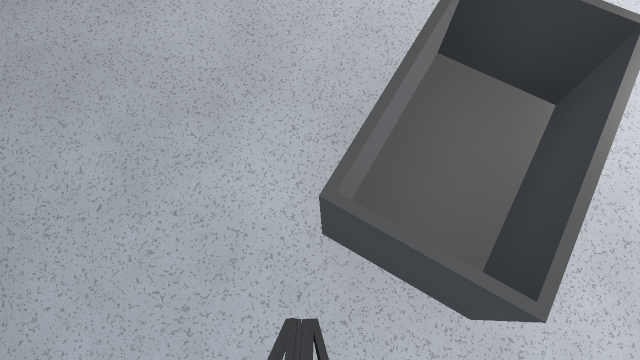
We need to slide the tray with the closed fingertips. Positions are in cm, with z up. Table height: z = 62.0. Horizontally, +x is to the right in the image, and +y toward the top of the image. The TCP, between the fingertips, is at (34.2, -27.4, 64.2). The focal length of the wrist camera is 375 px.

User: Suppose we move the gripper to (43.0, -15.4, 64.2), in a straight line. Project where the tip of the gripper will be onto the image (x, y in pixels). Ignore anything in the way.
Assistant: (490, 53)

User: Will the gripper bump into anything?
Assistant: Yes.
